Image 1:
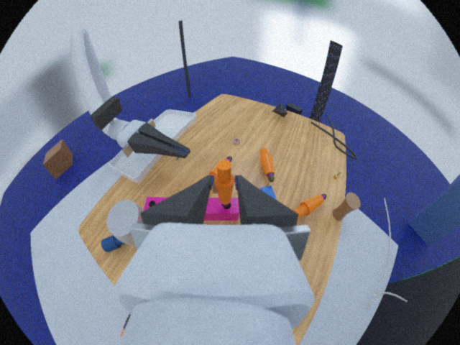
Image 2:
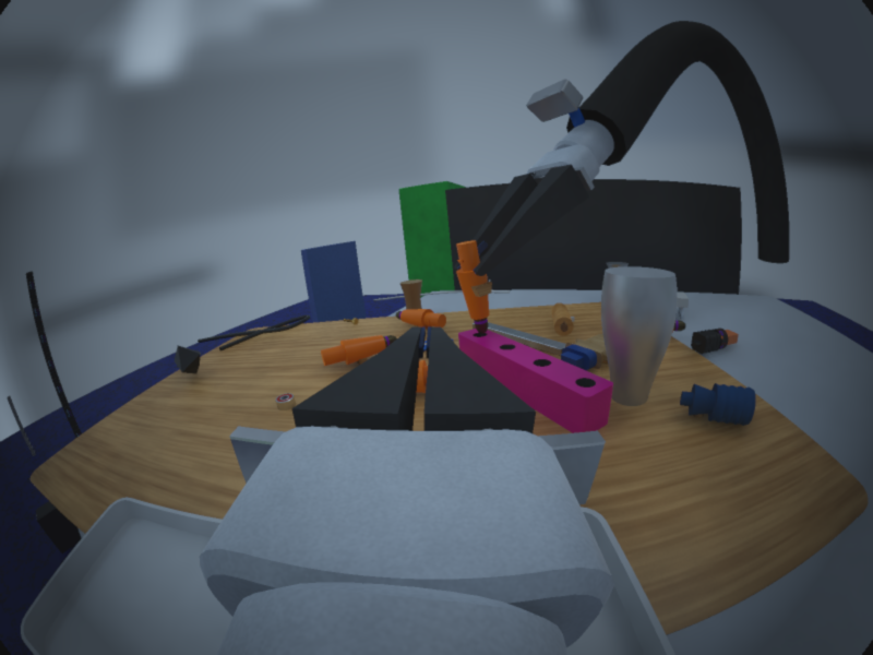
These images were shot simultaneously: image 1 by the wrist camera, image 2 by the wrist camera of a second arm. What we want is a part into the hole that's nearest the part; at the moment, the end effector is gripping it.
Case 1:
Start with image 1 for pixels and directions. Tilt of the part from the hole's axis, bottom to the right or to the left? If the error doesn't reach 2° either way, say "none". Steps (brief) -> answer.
Bottom at [225, 205]
50 mm back along its center line: [224, 182]
If it were straight, that would be at [224, 186]
The difference has a component of 0.6 px to the right
At about 0.82 px/mm, that's 0.6 / 0.82 = 0.7 mm
Its rear end leans asin(0.7 / 50) = 1° that way, so its bottom points to the left
=> none
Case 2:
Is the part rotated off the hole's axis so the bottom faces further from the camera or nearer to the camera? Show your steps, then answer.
If it were straight, the part would be seen about 27° from end-on
It's seen about 34° from end-on
Its rear end leans 34 - 27 = 7° further from the camera, so its bottom points nearer to the camera
=> nearer
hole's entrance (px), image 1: [226, 205]
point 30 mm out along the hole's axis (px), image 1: [226, 195]
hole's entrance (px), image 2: [480, 334]
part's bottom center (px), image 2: [482, 331]
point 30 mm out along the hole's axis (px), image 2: [477, 301]
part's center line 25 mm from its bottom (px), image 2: [477, 304]
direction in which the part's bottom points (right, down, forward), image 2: [0.21, 0.92, 0.32]
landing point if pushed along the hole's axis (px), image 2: [482, 335]
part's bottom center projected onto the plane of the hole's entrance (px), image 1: [225, 206]
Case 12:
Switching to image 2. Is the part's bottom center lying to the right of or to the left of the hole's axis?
right
